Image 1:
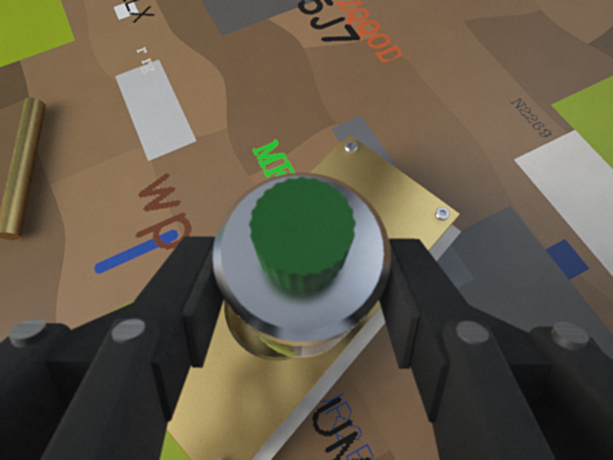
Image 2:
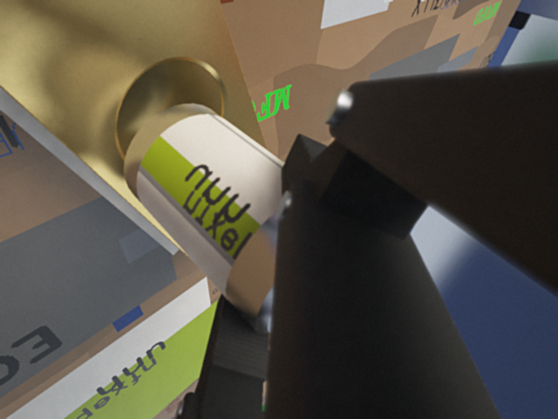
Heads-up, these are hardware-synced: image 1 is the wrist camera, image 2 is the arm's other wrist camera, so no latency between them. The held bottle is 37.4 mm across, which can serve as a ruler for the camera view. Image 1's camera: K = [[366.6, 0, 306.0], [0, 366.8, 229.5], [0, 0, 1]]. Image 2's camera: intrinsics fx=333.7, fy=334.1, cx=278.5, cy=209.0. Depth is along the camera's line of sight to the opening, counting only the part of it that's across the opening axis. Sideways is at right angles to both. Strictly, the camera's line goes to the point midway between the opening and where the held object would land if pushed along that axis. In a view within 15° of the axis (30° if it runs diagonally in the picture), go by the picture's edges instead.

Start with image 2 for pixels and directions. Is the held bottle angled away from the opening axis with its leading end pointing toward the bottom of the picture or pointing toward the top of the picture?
up
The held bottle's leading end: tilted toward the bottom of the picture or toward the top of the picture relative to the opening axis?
up
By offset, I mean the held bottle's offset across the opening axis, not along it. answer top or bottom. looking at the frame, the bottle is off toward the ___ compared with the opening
bottom
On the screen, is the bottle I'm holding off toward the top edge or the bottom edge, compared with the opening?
bottom
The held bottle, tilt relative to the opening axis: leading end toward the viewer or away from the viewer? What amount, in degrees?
toward, 1°
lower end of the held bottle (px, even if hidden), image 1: x=301, y=303
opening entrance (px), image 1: x=279, y=301
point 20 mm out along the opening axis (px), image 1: x=273, y=290
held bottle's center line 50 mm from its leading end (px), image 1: x=302, y=263
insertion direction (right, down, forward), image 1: [0.03, 0.37, 0.93]
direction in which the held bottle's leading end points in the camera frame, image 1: [-0.01, 0.38, 0.93]
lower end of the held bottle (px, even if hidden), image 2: x=176, y=154
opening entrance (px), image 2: x=178, y=123
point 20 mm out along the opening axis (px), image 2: x=215, y=151
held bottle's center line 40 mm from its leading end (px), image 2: x=256, y=227
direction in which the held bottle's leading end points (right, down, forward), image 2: [-0.69, -0.57, 0.44]
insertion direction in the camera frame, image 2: [-0.71, -0.54, 0.46]
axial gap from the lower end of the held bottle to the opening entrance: 5.7 mm
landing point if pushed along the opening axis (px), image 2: x=167, y=147
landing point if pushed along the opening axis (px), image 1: x=302, y=306
